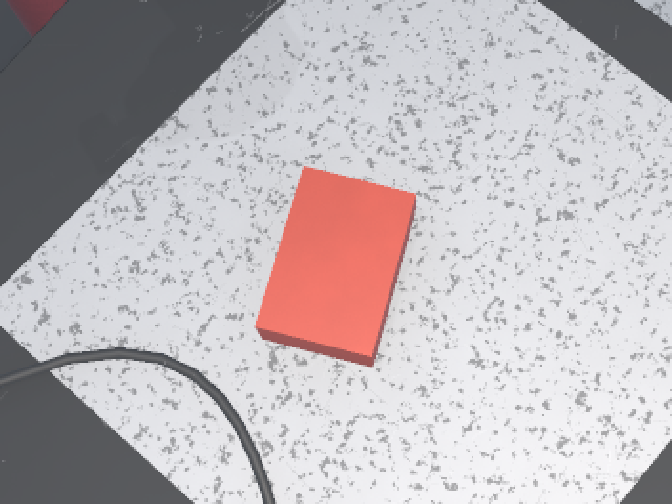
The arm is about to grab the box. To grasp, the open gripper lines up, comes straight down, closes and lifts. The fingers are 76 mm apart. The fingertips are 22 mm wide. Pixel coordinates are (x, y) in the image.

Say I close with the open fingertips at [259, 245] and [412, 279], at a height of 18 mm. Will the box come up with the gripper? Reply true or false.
true
